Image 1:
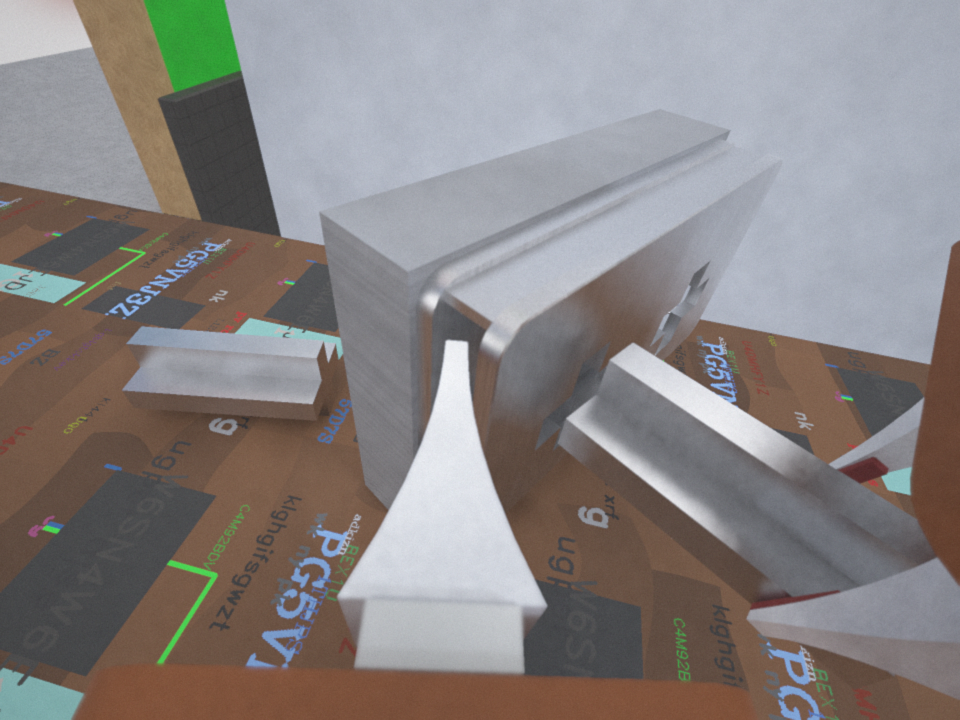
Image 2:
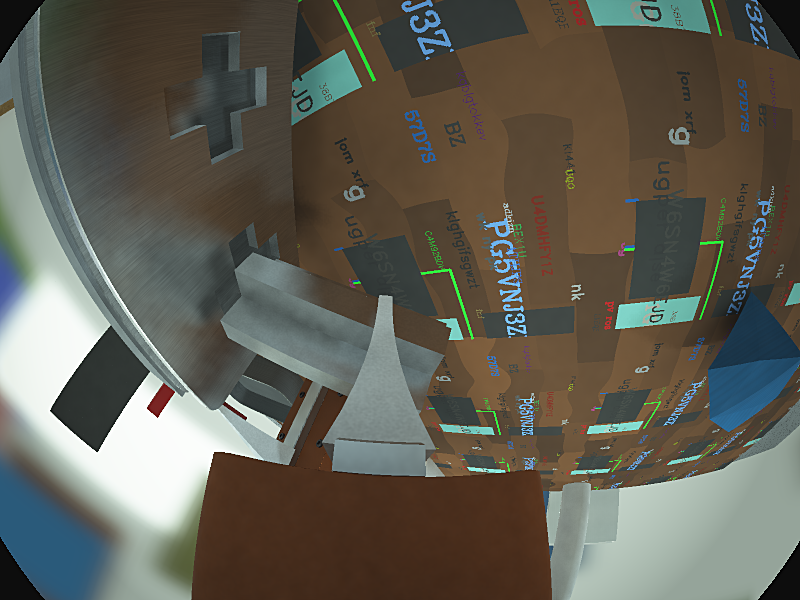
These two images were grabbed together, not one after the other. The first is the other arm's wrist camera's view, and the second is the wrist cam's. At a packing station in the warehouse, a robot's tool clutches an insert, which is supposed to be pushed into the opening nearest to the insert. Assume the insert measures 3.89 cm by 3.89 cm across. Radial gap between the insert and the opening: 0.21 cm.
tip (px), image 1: (602, 398)
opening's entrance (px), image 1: (579, 400)
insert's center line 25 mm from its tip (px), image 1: (676, 451)
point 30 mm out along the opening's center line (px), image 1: (662, 457)
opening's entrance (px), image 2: (250, 272)
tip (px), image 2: (252, 296)
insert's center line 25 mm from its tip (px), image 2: (301, 318)
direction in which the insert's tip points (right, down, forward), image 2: [-0.93, -0.35, 0.07]
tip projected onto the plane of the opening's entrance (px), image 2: (239, 290)
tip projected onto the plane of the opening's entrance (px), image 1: (581, 384)
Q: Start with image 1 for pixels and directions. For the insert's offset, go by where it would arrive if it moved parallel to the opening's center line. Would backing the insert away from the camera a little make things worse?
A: No
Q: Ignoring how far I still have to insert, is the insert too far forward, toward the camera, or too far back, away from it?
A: It's too far forward.
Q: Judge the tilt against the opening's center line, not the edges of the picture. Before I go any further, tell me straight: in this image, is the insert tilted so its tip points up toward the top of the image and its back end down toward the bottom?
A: Yes
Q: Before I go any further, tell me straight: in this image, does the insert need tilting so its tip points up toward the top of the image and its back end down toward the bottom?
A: No
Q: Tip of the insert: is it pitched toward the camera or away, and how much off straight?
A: Away, 2.0°
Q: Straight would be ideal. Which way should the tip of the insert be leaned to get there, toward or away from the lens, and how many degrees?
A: Toward the lens, 2.0°
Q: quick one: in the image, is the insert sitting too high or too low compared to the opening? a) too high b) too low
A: a
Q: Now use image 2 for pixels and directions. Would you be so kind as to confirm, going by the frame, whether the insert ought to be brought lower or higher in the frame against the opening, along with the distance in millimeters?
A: Higher, 9 mm
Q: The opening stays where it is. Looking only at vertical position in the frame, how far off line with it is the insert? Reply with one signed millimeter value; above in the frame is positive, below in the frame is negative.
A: -9 mm
